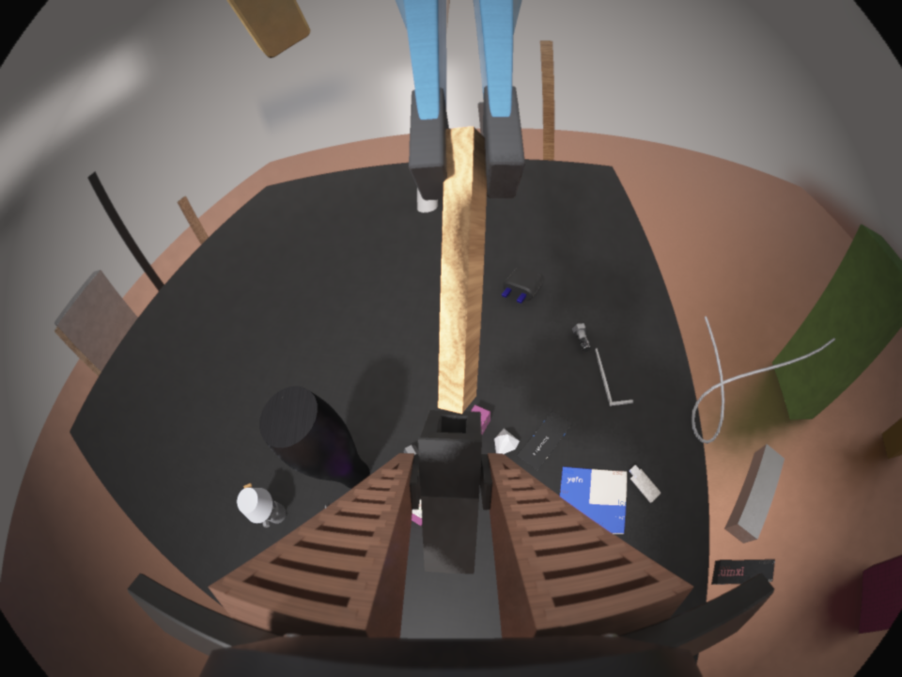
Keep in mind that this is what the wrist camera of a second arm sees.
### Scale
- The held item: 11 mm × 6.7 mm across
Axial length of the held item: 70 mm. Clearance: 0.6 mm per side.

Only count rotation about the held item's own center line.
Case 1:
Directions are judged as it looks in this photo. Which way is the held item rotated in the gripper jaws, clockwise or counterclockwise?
clockwise
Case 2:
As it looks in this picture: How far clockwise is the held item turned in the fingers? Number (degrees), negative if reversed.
19
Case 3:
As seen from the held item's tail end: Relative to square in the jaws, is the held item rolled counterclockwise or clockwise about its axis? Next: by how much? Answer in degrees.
19 degrees clockwise
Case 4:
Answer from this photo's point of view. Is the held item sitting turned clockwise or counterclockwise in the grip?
clockwise
